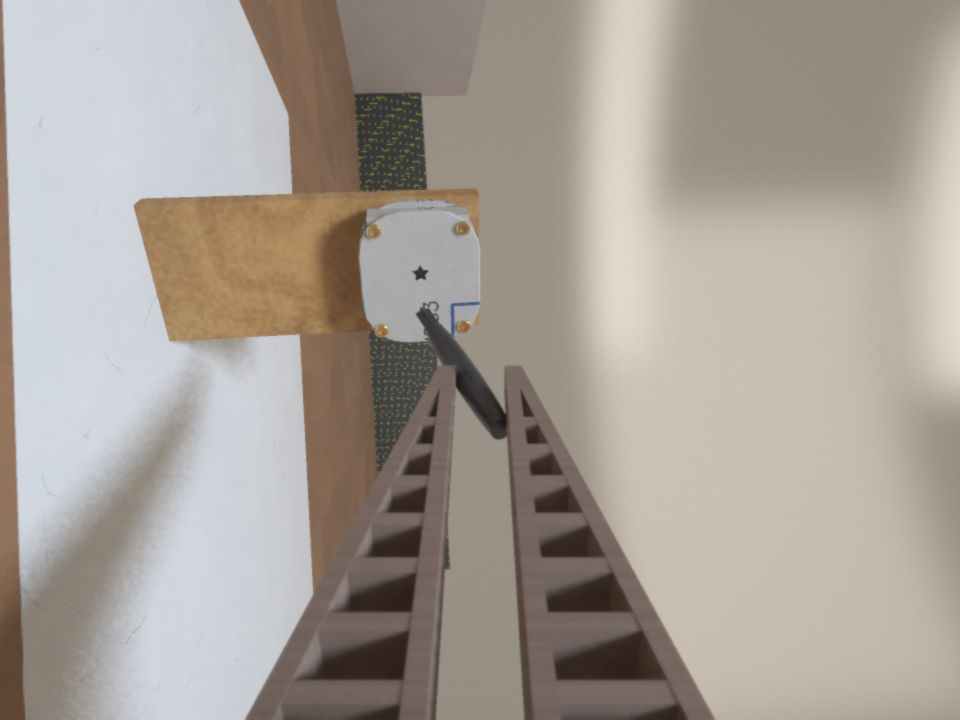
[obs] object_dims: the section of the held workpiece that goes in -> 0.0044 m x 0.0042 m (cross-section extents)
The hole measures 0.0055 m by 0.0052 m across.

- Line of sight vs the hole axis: 22°
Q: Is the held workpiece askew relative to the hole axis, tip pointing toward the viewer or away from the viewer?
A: Toward
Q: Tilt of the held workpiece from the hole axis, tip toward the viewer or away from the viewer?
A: Toward
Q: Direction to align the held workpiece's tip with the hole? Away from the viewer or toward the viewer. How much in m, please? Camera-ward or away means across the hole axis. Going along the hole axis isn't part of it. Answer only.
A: 0.0032 m toward
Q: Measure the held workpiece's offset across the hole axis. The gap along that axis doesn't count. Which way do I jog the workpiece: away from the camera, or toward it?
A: toward
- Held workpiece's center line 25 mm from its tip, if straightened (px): (427, 353)
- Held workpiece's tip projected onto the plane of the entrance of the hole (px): (419, 283)
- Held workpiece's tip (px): (422, 312)
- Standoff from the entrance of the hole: 0.0224 m
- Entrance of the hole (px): (420, 273)
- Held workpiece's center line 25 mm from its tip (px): (452, 357)
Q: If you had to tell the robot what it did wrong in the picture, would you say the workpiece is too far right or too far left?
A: I'd say it's too far left.
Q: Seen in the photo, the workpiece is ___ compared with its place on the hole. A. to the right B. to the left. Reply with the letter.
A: B
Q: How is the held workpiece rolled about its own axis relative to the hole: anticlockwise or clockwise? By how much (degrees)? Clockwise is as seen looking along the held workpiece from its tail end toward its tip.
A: 15° anticlockwise
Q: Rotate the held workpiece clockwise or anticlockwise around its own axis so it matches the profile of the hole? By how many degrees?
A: 15° clockwise
